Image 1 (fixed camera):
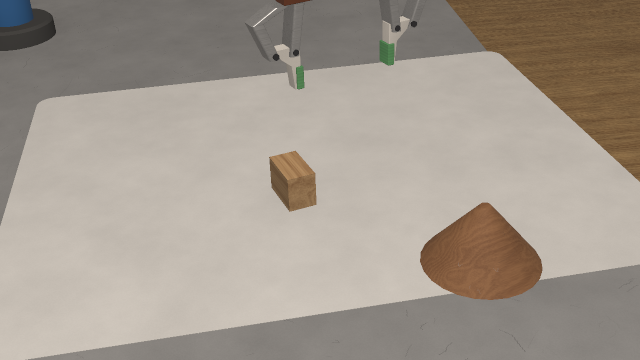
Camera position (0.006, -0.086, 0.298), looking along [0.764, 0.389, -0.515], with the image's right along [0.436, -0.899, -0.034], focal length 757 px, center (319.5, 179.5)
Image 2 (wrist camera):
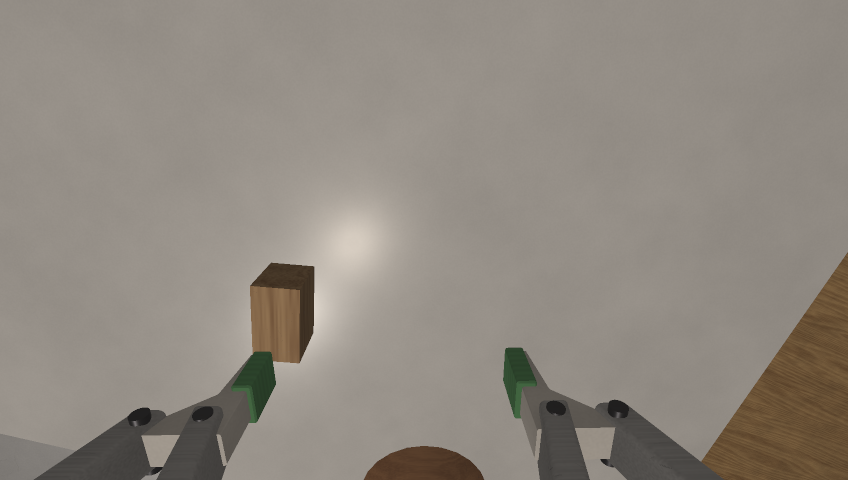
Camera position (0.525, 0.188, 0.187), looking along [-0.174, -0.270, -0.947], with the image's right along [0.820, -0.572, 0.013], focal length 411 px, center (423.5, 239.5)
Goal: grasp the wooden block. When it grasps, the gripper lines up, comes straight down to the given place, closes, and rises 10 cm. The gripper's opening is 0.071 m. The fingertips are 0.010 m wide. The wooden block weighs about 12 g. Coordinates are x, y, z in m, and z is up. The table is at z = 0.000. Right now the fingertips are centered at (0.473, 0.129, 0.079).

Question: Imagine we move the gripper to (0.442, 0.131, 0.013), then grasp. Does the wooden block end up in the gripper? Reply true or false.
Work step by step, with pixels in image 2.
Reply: Open fingertips: (268, 312) and (418, 310)
Their height above the table: 0.013 m
Way in: a finger hits the wooden block at (258, 338).
Answer: false

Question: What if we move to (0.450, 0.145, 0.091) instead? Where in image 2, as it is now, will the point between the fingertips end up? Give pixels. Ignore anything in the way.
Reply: (285, 393)

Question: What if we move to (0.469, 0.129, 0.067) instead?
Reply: (380, 352)

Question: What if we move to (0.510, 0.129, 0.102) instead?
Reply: (505, 351)

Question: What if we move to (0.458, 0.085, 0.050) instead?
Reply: (428, 417)

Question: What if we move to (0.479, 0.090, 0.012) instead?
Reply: (455, 332)

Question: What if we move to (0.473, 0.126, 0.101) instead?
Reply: (391, 428)
